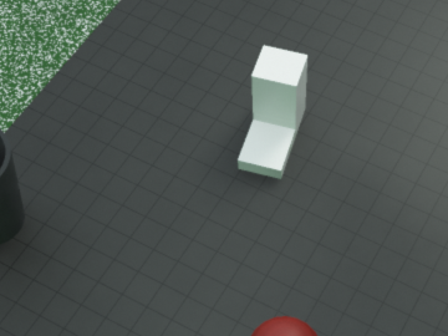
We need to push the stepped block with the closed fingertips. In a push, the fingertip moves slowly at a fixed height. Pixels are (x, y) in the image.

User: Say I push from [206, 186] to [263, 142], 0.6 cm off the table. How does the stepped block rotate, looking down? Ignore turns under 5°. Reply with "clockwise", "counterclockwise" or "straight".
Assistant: counterclockwise
